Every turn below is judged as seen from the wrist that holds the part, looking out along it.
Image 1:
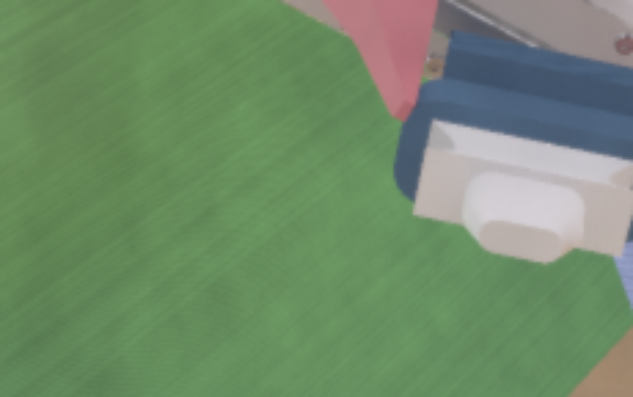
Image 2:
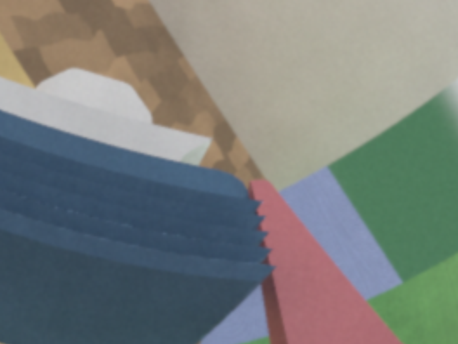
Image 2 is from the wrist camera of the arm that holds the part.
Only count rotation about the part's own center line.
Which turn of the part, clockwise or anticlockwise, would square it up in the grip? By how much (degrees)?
18 degrees anticlockwise
